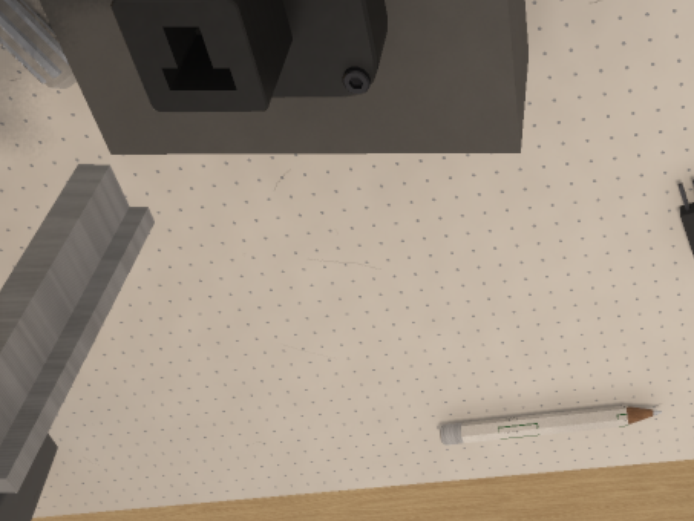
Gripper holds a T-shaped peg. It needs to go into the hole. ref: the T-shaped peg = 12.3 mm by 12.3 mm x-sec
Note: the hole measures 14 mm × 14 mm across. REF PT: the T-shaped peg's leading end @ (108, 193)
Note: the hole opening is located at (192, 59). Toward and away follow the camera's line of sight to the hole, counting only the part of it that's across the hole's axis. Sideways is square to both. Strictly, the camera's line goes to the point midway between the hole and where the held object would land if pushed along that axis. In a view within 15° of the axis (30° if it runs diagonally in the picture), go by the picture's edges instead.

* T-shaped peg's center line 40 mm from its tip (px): (14, 357)
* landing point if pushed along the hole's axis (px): (173, 60)
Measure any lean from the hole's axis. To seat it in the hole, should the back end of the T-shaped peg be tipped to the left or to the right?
right
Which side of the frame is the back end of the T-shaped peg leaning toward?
Left
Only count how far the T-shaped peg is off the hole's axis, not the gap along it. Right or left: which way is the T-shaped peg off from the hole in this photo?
It's off to the left.
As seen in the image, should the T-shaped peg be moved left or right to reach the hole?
Right
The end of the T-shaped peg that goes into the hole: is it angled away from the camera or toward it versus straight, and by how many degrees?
Toward the camera, 2°
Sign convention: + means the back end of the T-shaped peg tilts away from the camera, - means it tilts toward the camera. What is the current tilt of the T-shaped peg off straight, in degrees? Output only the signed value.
+2
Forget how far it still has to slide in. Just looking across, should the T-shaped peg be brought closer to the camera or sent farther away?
closer
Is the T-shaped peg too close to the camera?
No.
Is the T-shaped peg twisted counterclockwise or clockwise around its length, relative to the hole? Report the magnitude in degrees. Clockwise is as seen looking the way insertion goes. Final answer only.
0°
